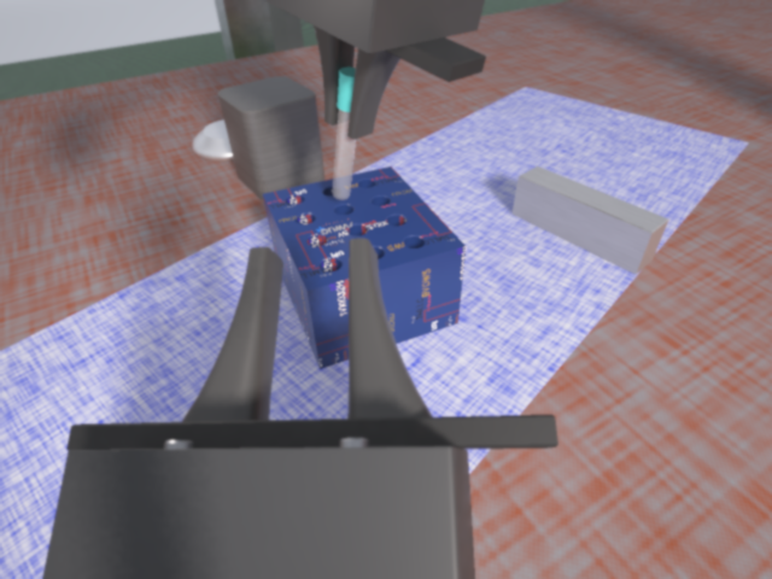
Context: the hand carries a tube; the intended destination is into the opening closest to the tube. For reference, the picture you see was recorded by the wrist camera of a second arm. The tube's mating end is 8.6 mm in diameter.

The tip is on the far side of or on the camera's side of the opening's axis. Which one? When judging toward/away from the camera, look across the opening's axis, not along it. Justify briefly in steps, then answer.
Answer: Tip at [340, 198], opening at [344, 209]
Gap along the axis ≈ 5.1 mm
Pushed straight in, it lands at [341, 207]
Its miss has a component of 1.9 px away from the camera
Scale that way ≈ 1.07 px/mm
Offset = 1.9 / 1.07 = 1.8 mm
Answer: far side
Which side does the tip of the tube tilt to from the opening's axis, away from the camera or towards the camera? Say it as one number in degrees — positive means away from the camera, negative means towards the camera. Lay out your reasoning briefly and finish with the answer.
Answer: If it were straight, the tube would be seen about 60° from end-on
It's seen about 55° from end-on
Its back end leans 60 - 55 = 5° towards the camera, so its tip points away from the camera
Answer: 5
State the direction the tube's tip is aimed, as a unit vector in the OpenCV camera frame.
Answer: [-0.14, 0.72, 0.68]
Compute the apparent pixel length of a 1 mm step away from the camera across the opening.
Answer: 1.1
